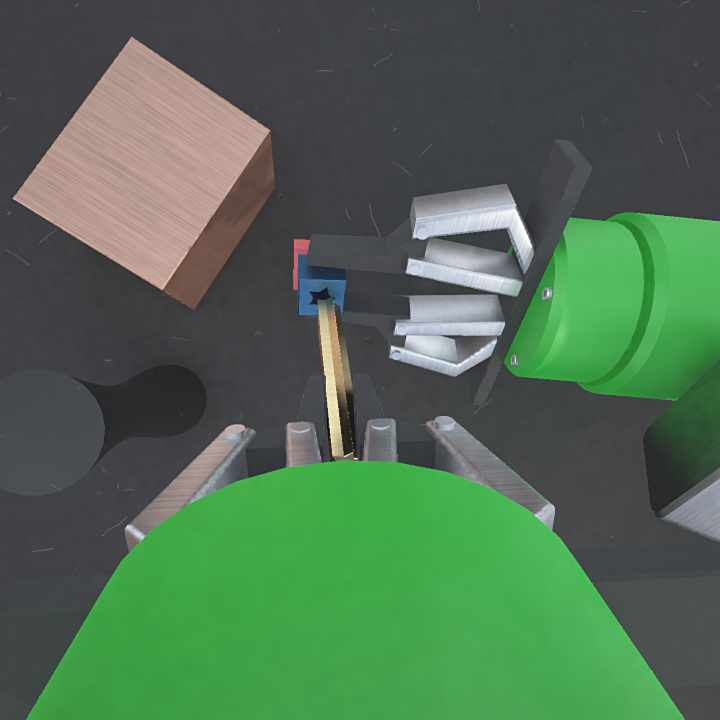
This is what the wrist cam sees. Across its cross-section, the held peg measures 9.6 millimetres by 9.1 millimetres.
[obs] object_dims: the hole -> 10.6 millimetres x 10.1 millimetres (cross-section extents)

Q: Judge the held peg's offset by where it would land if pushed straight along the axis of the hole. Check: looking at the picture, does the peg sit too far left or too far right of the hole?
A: Too far right
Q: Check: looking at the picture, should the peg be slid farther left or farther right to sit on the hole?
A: Farther left
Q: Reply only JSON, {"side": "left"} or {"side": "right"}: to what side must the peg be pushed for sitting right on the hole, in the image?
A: {"side": "left"}
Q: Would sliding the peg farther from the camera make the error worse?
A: Yes
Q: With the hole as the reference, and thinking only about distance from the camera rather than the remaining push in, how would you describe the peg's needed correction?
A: Closer to the camera
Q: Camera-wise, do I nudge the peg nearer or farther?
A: nearer
